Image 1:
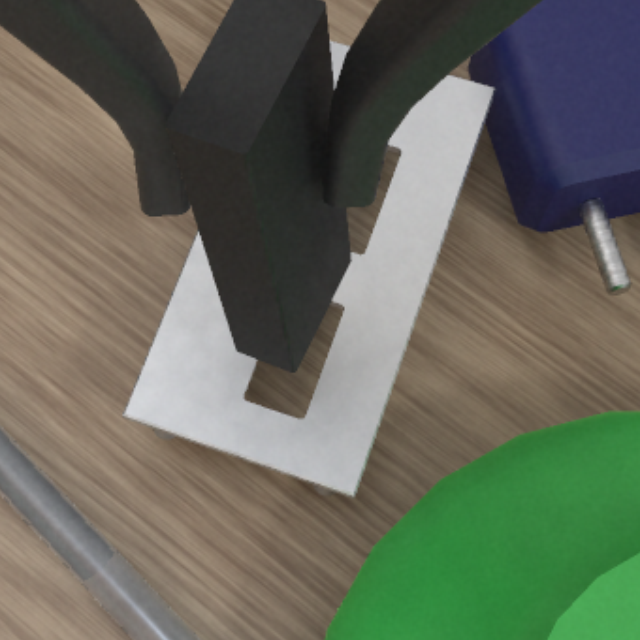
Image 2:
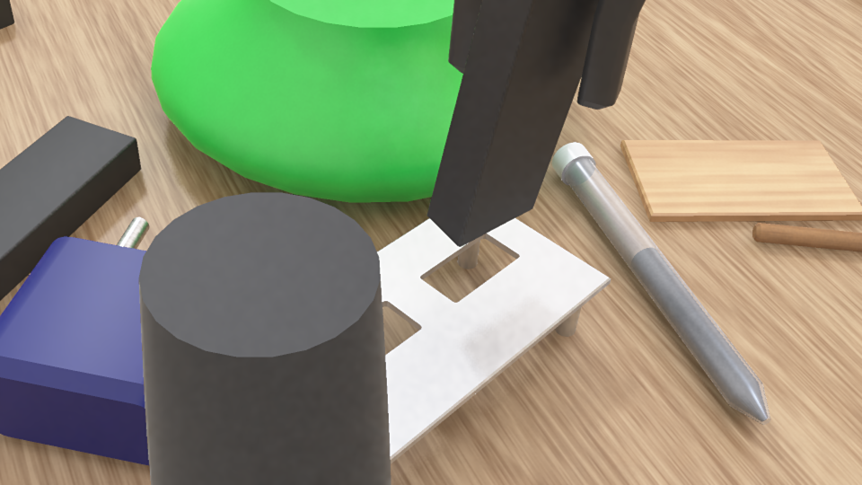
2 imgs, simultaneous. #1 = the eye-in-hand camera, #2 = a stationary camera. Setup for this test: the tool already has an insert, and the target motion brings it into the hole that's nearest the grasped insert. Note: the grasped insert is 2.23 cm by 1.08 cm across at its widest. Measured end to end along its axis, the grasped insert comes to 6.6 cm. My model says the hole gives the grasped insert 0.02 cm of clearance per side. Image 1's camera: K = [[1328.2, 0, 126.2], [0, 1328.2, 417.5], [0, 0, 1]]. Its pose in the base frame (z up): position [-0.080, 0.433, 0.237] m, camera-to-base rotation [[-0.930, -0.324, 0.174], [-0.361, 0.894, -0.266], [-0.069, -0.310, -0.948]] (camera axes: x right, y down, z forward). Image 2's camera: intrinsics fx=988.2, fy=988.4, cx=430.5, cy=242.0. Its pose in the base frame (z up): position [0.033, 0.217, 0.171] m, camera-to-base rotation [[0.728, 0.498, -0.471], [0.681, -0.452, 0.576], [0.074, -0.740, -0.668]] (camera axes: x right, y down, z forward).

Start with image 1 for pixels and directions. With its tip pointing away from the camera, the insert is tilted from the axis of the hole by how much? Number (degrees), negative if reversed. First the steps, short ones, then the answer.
Tip at [293, 304]
50 mm back along its center line: [260, 136]
If it were straight, that would be at [313, 150]
The difference has a component of 9.8 px away from the camera
At about 6.96 px/mm, that's 9.8 / 6.96 = 1.4 mm
Its tail end leans asin(1.4 / 50) = 2° that way, so its tip points toward the camera
Final answer: -2

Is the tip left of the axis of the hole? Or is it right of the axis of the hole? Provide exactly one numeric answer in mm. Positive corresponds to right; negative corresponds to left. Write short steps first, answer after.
Tip at [293, 304], hole at [294, 352]
Gap along the axis ≈ 18.0 mm
Pushed straight in, it lands at [288, 344]
Its miss has a component of 6.8 px left
Scale that way ≈ 5.74 px/mm
Offset = 6.8 / 5.74 = 1.2 mm
Final answer: -1.2

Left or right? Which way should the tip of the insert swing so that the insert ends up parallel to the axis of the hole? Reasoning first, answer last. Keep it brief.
Tip at [293, 304]
50 mm back along its center line: [260, 136]
If it were straight, that would be at [313, 150]
The difference has a component of 54.8 px left
At about 7.86 px/mm, that's 54.8 / 7.86 = 7.0 mm
Its tail end leans asin(7.0 / 50) = 8° that way, so its tip points right
Final answer: left

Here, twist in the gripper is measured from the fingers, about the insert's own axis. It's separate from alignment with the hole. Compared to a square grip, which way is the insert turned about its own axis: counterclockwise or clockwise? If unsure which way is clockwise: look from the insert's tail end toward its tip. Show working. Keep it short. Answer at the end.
Across its tip, its midline runs from [263, 292] to [324, 315]
Square in the fingers, that would run from [260, 307] to [327, 300]
So it's rolled about 28° clockwise
Final answer: clockwise

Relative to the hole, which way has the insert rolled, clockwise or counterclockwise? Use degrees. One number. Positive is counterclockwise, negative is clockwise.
-6

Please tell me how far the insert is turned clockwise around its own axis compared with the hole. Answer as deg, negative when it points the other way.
6

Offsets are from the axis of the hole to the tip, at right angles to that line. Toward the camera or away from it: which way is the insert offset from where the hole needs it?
Away
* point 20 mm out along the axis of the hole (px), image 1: [300, 307]
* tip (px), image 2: [480, 211]
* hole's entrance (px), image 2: [470, 266]
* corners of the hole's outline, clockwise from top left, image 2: [418, 277], [484, 231], [521, 255], [455, 303]
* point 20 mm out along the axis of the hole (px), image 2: [480, 198]
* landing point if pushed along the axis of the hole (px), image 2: [472, 271]
